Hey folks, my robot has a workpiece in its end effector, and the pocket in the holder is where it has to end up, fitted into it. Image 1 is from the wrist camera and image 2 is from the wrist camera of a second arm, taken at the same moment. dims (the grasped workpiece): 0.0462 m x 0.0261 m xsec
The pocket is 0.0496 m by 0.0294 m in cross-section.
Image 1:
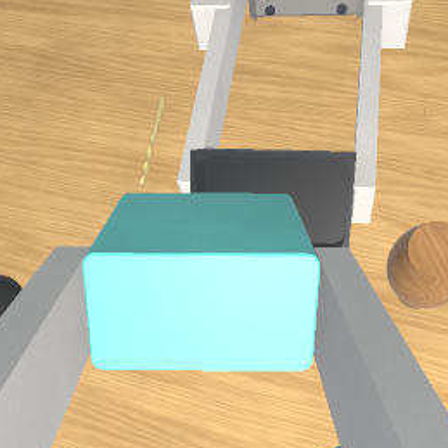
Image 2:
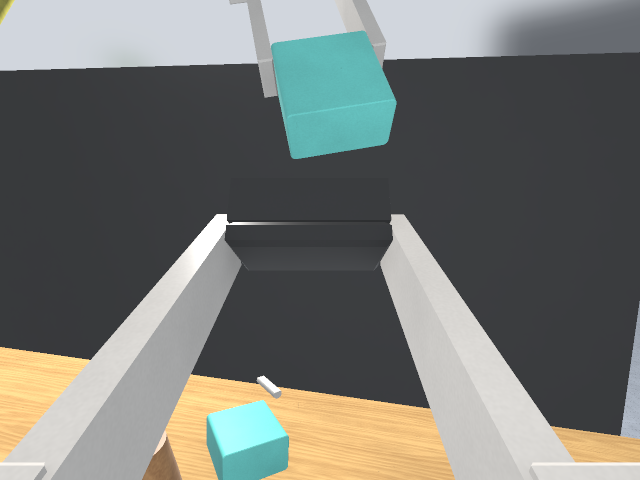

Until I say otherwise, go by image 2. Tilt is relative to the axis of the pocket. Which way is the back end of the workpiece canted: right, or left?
It's canted left.
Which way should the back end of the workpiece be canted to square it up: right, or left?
It should be canted right.
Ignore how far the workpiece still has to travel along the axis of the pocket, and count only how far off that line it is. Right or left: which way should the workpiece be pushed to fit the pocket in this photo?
It should be pushed to the left.
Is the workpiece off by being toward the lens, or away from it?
Away from the lens, 6.5 mm.
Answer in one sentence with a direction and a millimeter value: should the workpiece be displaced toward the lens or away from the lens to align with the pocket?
It should be displaced 6.5 mm toward the lens.
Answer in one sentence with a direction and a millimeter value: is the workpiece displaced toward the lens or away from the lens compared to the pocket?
It is displaced 6.5 mm away from the lens.
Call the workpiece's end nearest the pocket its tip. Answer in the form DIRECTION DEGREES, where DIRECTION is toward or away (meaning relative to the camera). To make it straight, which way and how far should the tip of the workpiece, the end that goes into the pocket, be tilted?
away 8
